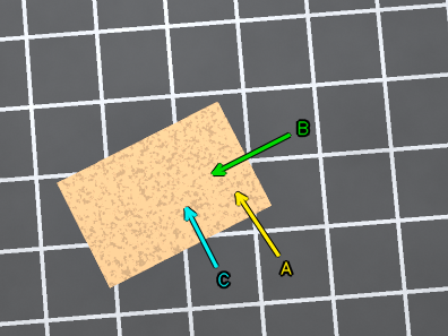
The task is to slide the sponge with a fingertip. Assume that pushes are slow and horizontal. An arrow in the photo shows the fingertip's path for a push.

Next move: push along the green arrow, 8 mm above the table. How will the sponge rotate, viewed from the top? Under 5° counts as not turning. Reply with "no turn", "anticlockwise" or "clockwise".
no turn
